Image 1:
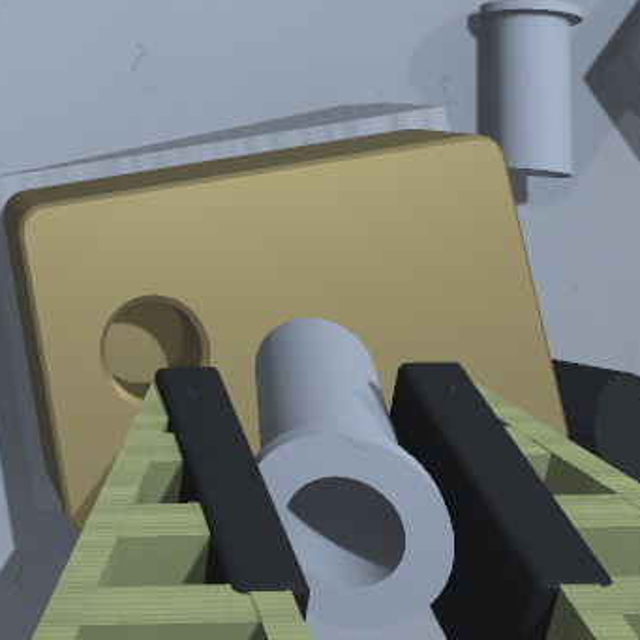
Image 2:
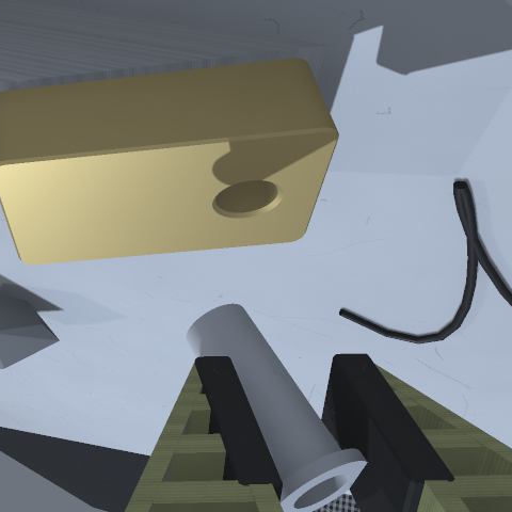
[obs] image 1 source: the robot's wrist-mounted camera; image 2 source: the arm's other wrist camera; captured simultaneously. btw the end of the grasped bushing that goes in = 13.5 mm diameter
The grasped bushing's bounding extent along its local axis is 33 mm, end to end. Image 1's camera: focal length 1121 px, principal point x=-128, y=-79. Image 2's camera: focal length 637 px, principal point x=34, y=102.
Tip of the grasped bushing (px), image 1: x=314, y=373
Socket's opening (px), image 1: x=155, y=352
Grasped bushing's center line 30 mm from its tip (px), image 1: x=340, y=514
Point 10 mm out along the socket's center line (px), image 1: x=173, y=370
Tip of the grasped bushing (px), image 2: x=215, y=325
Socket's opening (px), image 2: x=247, y=200
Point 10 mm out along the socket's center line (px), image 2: x=258, y=238
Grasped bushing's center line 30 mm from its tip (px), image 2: x=310, y=474
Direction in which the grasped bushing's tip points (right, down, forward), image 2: [-0.32, -0.58, 0.75]
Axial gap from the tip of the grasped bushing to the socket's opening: 27 mm
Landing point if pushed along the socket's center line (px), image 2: x=190, y=209
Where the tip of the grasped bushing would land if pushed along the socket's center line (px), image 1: x=239, y=323
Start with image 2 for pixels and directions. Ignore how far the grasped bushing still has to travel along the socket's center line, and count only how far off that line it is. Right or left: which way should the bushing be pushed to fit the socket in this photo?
It should be pushed to the right.
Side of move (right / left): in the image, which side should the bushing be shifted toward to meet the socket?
Right
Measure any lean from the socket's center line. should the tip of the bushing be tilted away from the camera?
no
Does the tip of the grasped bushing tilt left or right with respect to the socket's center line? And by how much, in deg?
Left, 20°
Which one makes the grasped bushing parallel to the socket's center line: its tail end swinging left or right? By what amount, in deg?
Left, 20°
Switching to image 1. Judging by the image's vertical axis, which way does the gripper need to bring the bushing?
Down
